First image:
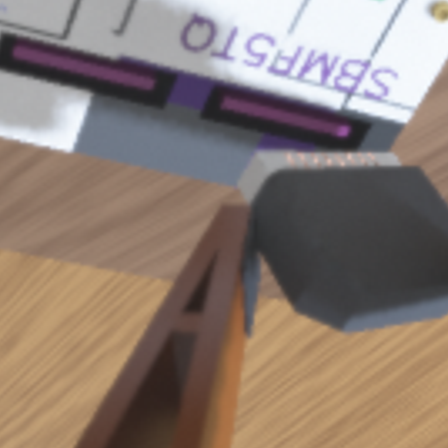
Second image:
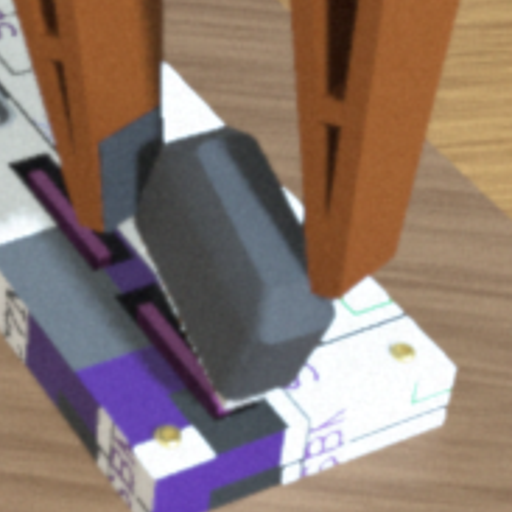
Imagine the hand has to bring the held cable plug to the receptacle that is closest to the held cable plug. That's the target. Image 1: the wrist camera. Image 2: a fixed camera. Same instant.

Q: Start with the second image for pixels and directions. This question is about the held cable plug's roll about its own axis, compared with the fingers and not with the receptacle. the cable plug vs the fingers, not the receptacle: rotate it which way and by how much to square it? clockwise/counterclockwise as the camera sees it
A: counterclockwise, 31°
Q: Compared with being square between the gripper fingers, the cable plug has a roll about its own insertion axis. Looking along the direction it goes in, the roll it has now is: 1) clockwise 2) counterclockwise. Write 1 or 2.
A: 1
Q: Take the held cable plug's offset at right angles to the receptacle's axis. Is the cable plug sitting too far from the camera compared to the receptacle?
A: No
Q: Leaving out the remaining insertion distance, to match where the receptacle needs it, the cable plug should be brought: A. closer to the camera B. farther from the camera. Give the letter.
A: B
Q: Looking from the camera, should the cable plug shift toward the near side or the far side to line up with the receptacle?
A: Far side
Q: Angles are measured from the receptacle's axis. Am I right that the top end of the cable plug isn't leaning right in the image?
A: No
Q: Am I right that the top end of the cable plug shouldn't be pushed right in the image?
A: Yes
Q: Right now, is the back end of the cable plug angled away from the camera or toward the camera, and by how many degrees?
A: Toward the camera, 17 degrees
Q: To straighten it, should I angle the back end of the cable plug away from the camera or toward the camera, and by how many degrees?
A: Away from the camera, 17 degrees
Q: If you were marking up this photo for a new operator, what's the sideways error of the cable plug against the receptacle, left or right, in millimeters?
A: Right, 2.0 mm
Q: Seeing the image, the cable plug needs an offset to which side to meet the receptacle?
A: The left
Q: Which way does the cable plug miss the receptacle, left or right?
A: right
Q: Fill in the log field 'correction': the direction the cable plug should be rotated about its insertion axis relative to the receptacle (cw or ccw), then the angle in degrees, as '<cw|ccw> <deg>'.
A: ccw 3
